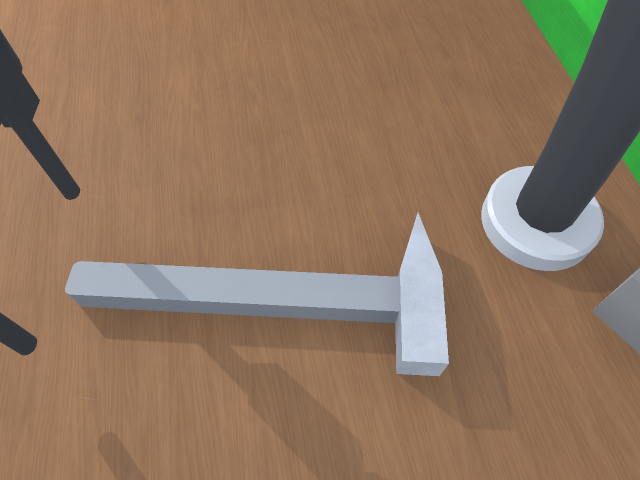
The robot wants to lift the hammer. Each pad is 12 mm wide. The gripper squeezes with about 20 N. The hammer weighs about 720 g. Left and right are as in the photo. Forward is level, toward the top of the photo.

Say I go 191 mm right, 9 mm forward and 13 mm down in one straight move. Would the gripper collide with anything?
No
